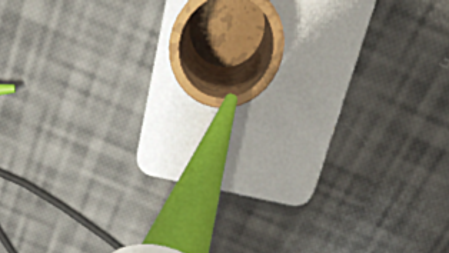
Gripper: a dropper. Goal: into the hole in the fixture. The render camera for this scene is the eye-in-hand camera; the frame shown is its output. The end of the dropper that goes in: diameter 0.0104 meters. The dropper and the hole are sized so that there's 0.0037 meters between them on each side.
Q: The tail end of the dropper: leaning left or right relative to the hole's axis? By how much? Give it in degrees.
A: 10° left
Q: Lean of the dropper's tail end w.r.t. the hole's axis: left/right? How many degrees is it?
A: 10° left
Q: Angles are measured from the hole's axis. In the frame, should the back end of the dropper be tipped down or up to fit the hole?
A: up
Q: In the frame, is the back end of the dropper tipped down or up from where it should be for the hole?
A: down
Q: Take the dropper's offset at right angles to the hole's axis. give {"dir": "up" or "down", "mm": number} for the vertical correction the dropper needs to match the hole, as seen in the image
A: {"dir": "up", "mm": 5.2}
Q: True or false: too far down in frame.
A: True
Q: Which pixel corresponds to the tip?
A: (231,99)
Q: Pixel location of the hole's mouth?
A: (225,48)
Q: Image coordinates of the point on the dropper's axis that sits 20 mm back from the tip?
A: (203,174)
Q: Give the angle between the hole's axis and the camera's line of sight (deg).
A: 6
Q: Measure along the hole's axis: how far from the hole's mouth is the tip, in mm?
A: Hard to tell when looking along the axis: probably 16 to 32 mm. A look from the side would settle it.
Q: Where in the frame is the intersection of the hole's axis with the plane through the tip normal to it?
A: (224,65)
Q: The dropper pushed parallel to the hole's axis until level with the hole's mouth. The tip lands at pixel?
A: (230,78)
